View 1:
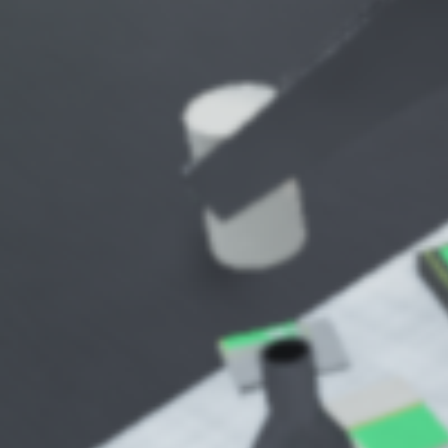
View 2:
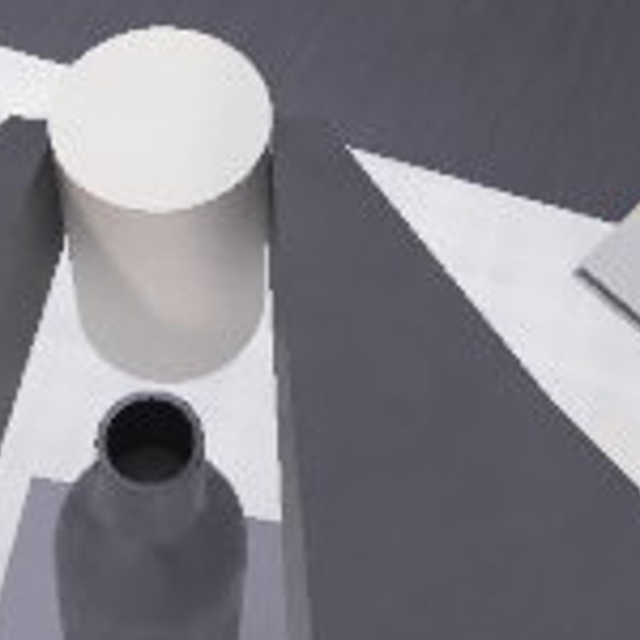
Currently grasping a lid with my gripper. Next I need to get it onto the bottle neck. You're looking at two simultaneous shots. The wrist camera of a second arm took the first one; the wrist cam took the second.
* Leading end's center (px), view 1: (258, 241)
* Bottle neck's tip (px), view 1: (285, 351)
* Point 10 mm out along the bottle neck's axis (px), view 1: (279, 308)
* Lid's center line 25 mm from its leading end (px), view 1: (237, 128)
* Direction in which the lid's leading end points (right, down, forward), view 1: [0.12, 0.84, 0.53]
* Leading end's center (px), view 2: (171, 296)
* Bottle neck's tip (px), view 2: (150, 440)
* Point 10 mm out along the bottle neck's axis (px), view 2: (149, 397)
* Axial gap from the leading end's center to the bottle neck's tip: 23.5 mm
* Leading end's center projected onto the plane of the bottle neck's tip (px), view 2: (169, 407)
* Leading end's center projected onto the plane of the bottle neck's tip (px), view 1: (274, 341)
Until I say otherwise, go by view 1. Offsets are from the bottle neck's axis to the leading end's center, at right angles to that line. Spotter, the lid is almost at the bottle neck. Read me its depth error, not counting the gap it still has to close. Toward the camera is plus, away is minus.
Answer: -3.6 mm
